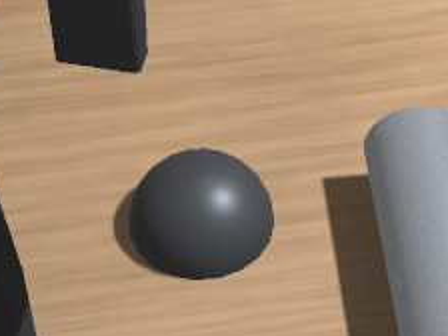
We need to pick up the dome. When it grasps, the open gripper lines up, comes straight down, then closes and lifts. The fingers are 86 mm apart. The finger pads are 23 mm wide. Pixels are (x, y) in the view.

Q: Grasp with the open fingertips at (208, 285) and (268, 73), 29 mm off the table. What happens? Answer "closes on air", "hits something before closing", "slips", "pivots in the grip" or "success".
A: closes on air
